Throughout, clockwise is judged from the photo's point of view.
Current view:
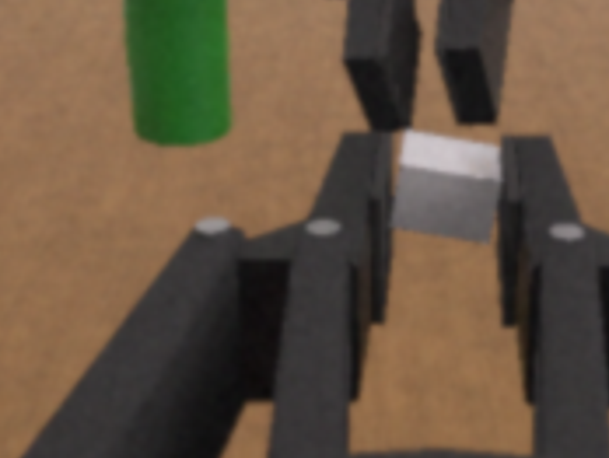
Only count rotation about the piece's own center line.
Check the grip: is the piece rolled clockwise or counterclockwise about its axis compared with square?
clockwise
